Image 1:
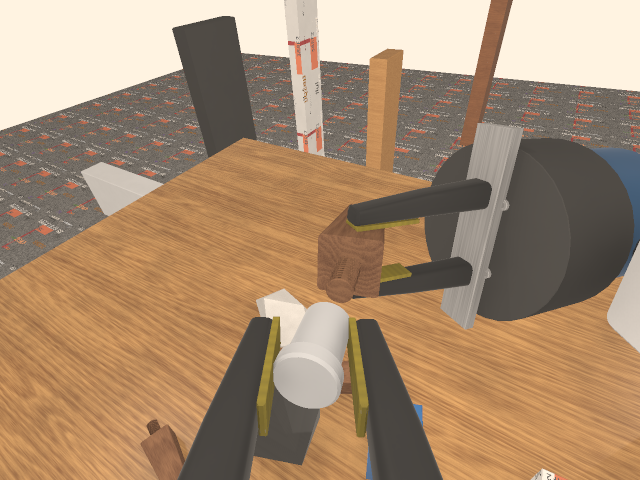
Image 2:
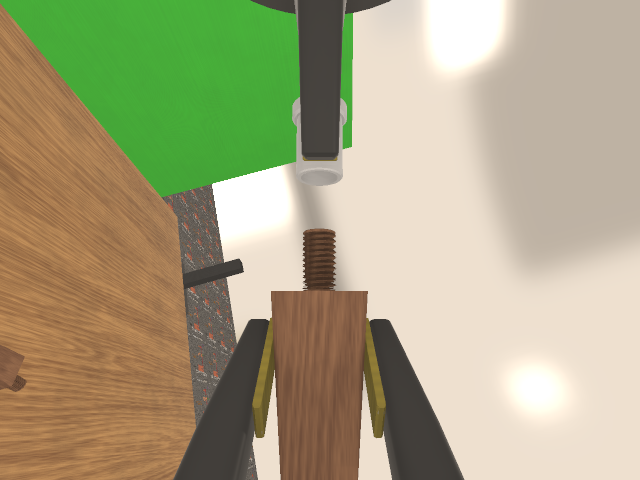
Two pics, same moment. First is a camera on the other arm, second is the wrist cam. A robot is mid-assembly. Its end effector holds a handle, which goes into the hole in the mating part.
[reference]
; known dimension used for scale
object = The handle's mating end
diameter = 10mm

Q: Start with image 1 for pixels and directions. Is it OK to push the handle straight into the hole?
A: Yes. It's lined up and straight, so push it straight in.
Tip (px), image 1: (339, 291)
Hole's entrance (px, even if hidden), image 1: (327, 321)
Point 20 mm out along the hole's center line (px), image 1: (341, 286)
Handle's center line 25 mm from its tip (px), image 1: (352, 258)
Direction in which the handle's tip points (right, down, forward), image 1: [-0.25, 0.40, -0.88]
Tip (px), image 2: (319, 232)
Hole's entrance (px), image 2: (319, 178)
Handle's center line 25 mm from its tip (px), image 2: (319, 318)
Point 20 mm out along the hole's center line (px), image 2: (319, 242)
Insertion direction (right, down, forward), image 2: [0.00, -0.98, 0.19]
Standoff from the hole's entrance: 16.8 mm
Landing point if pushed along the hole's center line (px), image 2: (319, 178)
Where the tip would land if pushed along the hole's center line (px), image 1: (327, 321)
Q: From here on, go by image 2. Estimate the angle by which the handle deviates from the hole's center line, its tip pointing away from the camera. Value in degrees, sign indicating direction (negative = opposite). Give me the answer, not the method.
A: 0
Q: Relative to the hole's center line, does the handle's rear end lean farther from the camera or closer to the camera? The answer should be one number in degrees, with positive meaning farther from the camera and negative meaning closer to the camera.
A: 0
